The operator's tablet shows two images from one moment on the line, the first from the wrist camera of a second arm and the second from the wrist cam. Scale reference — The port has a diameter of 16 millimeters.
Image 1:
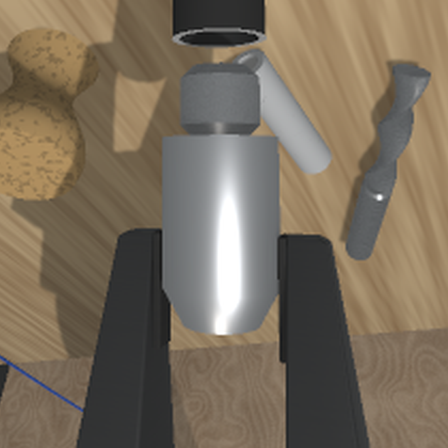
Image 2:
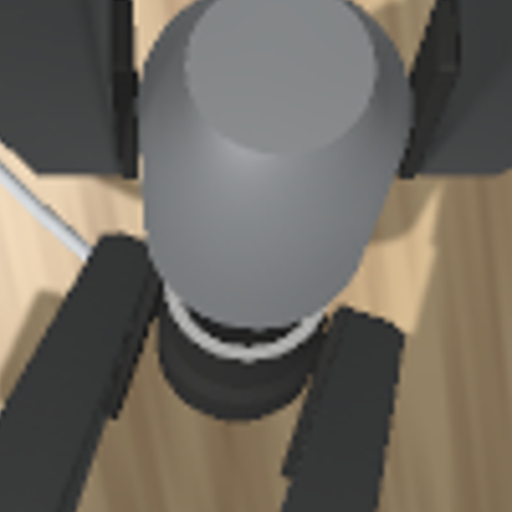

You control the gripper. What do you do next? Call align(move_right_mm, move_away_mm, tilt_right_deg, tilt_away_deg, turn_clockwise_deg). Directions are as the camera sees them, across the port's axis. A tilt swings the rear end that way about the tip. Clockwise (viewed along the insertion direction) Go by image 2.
align(0.0, 0.0, 0, 0, 0)
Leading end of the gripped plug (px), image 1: (219, 66)
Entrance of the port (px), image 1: (219, 38)
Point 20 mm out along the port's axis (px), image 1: (220, 138)
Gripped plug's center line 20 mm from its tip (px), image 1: (220, 168)
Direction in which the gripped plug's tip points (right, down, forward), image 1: [0.00, -0.99, 0.12]
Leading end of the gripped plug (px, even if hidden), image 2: (249, 264)
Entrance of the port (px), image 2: (247, 279)
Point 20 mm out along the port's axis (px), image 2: (256, 219)
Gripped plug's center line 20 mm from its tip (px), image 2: (259, 199)
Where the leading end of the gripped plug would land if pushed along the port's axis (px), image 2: (247, 279)
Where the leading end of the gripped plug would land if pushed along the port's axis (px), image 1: (219, 38)
